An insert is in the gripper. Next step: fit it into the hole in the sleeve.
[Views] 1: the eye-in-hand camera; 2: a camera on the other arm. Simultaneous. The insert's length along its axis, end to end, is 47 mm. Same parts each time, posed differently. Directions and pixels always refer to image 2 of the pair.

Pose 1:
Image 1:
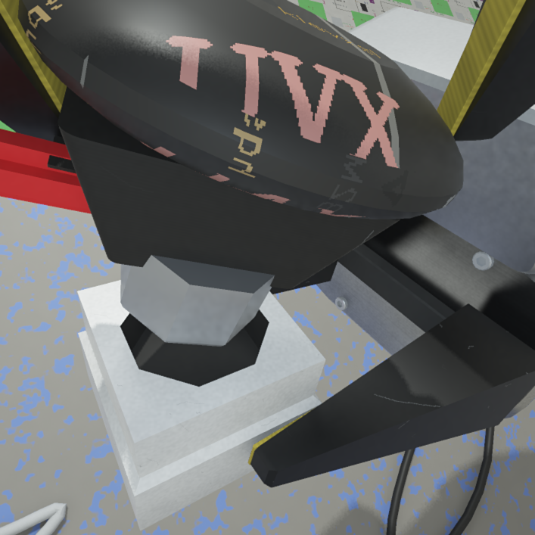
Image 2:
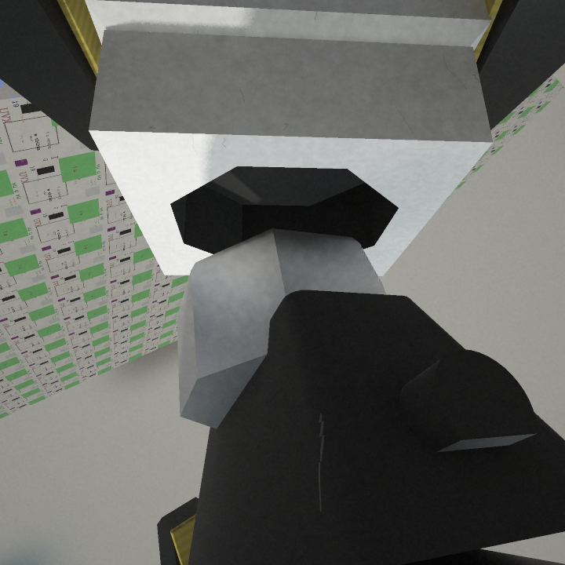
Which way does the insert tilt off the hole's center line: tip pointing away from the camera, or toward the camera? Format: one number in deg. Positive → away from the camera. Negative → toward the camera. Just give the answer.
15

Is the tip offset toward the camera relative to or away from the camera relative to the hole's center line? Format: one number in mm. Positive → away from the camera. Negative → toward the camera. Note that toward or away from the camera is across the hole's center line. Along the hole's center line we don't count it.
1.8

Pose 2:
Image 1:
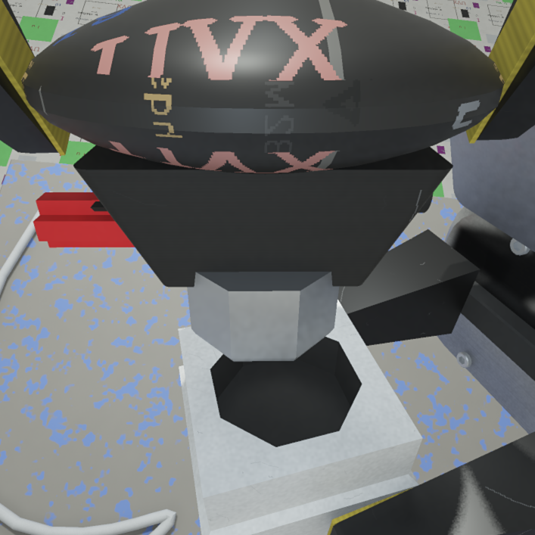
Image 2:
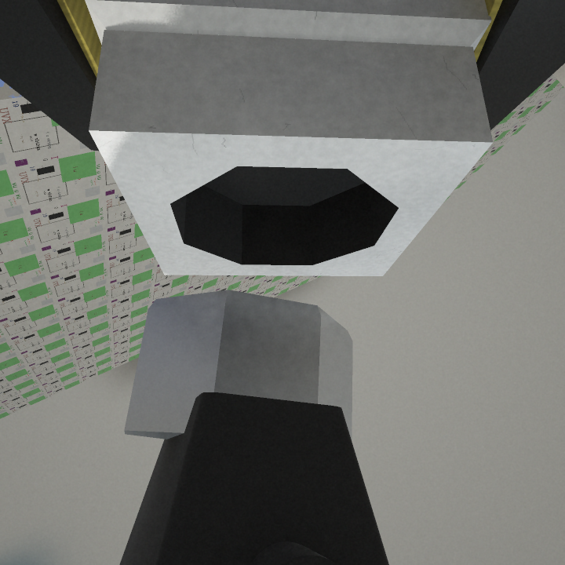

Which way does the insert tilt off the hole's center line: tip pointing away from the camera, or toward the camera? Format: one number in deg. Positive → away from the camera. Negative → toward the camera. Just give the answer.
3

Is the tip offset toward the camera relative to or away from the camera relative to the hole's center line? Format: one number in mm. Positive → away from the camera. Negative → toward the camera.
2.7

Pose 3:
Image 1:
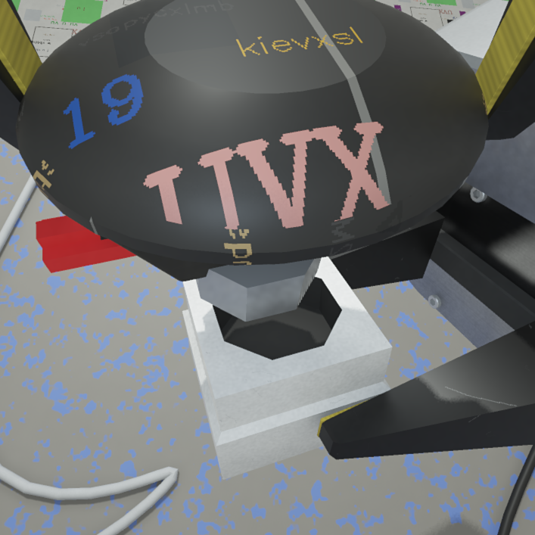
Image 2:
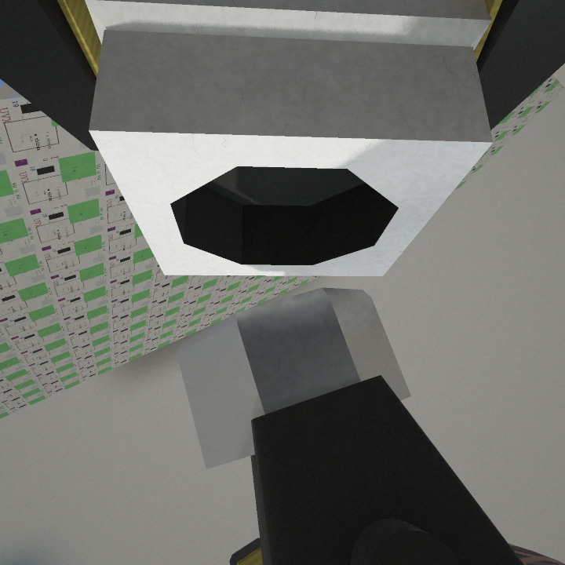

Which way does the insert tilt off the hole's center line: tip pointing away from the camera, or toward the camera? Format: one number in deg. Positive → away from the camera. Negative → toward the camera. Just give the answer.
-2

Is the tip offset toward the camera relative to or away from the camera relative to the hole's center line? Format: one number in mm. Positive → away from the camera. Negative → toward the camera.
4.2
